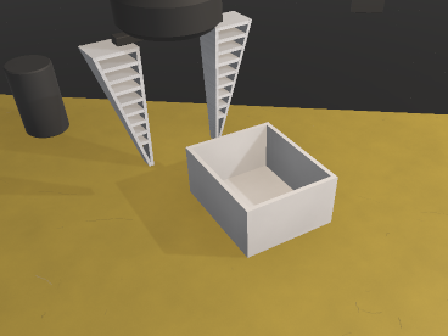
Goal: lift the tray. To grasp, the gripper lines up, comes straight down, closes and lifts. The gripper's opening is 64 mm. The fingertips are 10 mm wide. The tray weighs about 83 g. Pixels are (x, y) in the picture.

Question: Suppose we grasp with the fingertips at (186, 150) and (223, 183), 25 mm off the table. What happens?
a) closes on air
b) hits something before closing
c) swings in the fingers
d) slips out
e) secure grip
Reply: e
